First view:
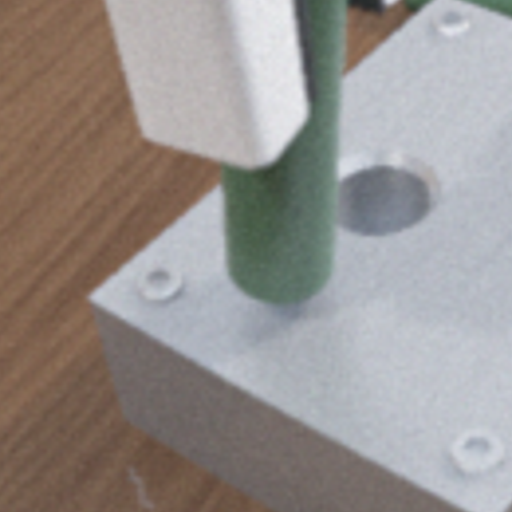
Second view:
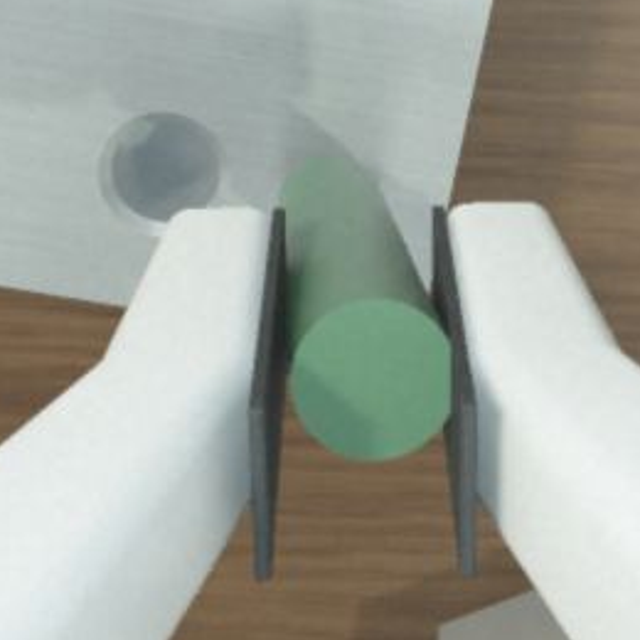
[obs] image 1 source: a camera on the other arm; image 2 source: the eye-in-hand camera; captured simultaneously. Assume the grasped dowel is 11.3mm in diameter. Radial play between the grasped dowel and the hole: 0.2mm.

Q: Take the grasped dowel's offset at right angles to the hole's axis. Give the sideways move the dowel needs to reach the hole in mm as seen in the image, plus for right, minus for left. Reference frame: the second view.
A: -18 mm
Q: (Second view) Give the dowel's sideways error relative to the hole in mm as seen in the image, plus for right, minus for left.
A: +18 mm
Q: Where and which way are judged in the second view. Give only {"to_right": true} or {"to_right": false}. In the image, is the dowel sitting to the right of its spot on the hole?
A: {"to_right": true}
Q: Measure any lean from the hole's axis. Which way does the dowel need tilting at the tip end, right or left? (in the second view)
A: Right
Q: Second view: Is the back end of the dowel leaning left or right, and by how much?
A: Right, 2°
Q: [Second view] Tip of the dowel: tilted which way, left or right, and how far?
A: 2° to the left
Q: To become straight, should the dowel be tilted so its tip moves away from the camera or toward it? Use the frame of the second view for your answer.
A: It should be tilted so its tip moves toward the camera.
